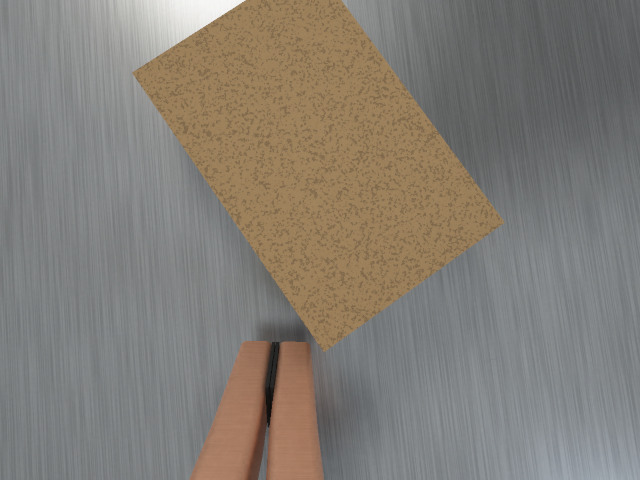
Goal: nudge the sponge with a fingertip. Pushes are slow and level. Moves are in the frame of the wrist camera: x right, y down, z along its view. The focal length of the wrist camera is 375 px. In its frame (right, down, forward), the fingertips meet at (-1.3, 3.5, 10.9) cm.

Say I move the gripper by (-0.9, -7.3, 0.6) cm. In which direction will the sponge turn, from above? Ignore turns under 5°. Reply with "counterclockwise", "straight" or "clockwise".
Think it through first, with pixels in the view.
The push goes from (276, 361) to (248, 115).
In the view, it goes mostly up.
The center of mass is at (316, 160).
The push's line passes left of the center of mass.
Pushing up, left of the center of mass, turns it clockwise.
Answer: clockwise

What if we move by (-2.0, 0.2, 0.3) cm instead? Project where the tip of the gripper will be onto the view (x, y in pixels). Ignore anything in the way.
(210, 365)

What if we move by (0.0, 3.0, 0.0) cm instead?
(276, 465)
